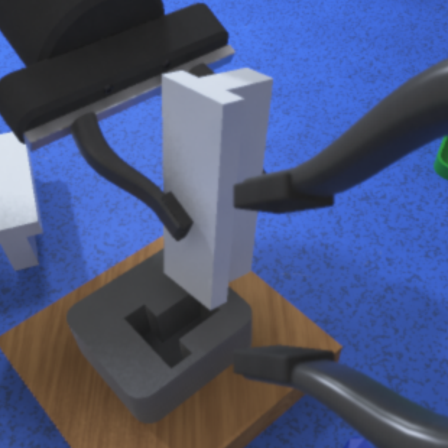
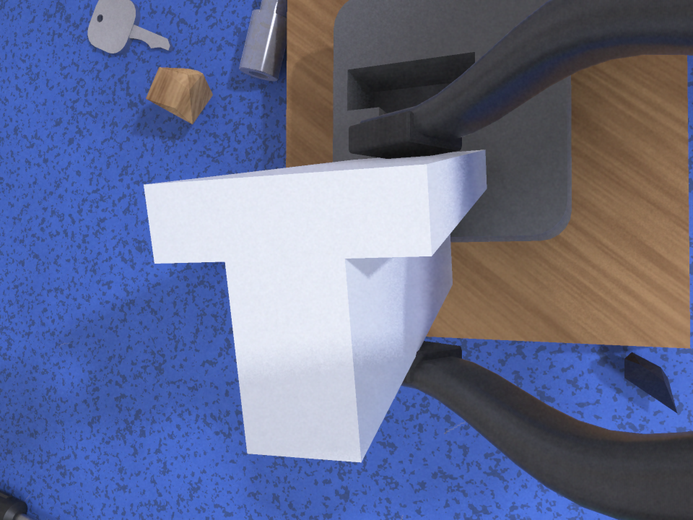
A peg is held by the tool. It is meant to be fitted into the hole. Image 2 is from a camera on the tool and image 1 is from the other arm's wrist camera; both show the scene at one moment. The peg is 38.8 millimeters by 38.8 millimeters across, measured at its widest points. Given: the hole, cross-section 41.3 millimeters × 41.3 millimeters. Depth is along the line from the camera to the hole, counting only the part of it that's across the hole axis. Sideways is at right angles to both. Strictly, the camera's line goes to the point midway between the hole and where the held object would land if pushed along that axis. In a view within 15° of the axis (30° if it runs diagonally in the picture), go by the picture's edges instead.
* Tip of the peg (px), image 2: (421, 221)
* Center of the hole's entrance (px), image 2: (408, 126)
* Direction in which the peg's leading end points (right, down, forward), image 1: [-0.07, 0.77, 0.63]

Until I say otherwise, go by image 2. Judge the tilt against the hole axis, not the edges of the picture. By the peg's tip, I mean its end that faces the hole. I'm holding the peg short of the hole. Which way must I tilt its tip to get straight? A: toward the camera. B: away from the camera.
A

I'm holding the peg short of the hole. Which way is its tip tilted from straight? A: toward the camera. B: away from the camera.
B
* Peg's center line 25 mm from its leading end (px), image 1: (216, 238)
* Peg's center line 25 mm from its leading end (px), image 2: (404, 233)

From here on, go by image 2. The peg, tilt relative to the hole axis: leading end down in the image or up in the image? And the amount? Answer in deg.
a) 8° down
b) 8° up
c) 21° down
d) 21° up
b

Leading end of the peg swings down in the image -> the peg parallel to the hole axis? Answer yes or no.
Yes

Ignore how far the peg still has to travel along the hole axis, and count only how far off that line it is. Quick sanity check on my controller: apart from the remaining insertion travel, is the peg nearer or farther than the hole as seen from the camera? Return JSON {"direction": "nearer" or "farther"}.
{"direction": "nearer"}

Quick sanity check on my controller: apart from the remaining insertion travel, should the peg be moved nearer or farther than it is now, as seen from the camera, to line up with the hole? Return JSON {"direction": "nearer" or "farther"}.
{"direction": "farther"}
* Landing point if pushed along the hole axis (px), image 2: (426, 222)

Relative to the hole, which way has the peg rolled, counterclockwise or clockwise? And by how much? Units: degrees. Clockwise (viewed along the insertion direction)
1° counterclockwise
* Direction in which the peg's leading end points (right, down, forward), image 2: [0.28, -0.19, 0.94]
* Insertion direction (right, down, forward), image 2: [0.39, 0.03, 0.92]
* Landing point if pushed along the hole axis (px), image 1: (215, 283)
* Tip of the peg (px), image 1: (214, 276)
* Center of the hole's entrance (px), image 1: (178, 320)
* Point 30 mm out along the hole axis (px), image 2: (375, 100)

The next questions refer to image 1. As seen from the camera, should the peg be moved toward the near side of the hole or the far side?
near

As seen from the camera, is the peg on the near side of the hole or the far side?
far
